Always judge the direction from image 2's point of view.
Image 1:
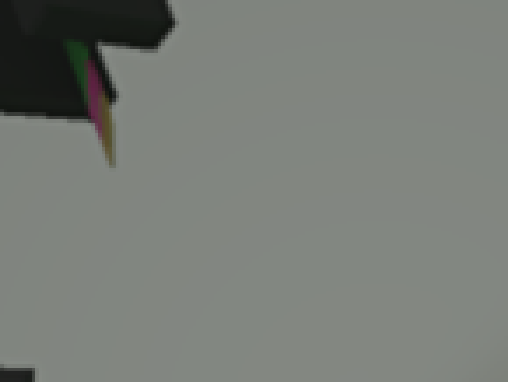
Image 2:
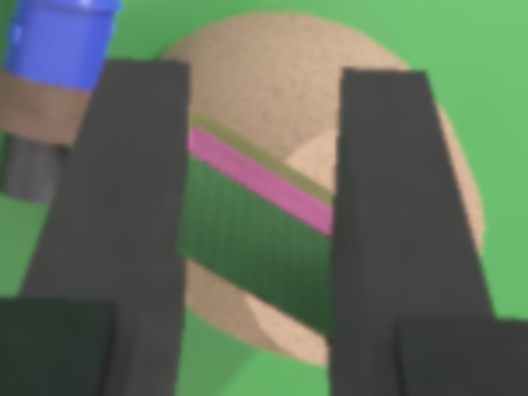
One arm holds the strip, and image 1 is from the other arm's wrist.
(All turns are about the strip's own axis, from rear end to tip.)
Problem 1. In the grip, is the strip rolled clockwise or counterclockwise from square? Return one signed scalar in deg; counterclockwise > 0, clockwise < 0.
-31
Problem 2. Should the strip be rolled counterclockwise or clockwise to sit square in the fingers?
counterclockwise
